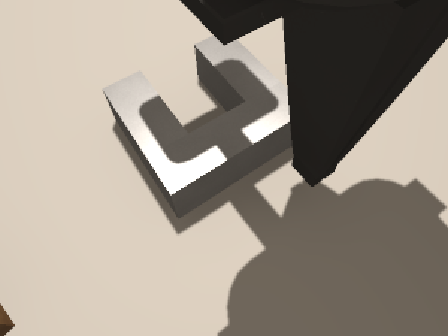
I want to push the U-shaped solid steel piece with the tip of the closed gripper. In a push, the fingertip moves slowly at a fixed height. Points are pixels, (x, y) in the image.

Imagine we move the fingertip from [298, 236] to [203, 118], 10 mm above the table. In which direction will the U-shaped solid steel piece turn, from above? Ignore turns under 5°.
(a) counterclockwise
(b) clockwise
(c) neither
c
